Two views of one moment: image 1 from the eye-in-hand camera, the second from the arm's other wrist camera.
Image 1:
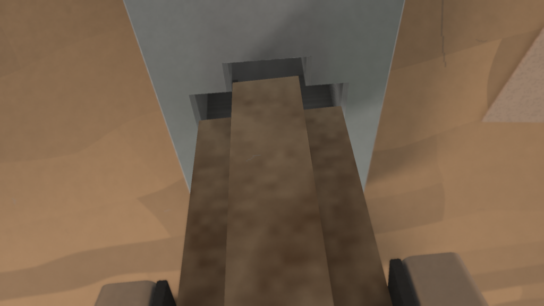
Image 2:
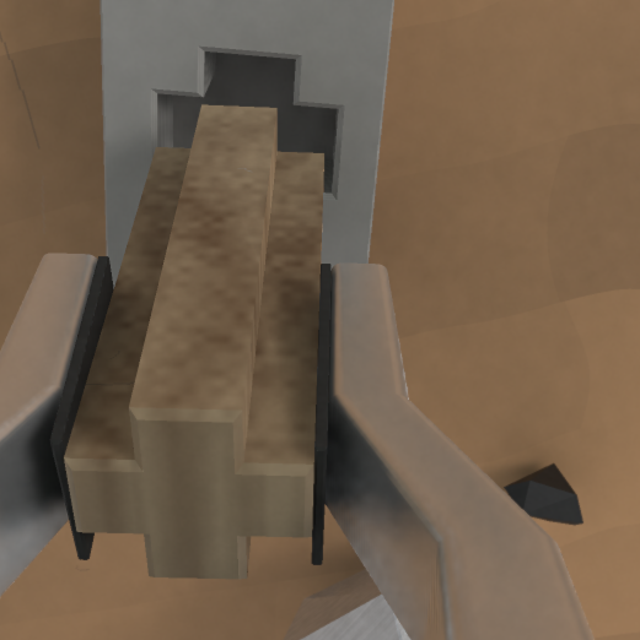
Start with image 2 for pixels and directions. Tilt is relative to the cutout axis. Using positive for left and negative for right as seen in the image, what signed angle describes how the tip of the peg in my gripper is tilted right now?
2.9°
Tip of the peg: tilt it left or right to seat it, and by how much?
Right by 2.9°
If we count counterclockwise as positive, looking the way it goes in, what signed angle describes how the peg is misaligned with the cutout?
2.5°
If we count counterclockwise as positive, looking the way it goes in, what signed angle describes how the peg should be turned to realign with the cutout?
-2.5°
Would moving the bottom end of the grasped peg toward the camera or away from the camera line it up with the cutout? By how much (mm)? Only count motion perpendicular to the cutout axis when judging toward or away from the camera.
toward, 3.2 mm
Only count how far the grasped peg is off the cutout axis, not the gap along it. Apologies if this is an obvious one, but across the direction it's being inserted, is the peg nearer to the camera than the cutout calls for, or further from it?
further
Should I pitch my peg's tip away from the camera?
Yes.
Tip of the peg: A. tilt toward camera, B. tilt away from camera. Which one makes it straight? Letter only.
B
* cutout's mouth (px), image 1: (270, 116)
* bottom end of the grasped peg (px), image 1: (272, 133)
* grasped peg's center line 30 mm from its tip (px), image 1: (281, 263)
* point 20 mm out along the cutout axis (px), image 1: (277, 197)
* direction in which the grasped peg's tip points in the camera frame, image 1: [-0.04, -0.67, 0.74]
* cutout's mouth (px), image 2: (246, 146)
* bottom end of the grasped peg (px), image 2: (241, 179)
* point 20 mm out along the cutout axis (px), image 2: (235, 185)
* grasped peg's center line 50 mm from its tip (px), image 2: (211, 375)
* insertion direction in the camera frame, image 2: [-0.02, -0.47, 0.88]
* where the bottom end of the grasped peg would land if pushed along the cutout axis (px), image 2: (245, 165)
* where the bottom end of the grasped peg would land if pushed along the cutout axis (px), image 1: (270, 106)
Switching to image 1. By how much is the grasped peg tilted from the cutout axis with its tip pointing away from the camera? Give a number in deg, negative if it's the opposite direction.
10.5
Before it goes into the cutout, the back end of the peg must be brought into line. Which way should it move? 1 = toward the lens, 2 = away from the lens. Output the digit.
2
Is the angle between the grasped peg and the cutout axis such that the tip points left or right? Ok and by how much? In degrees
right, 0.6°
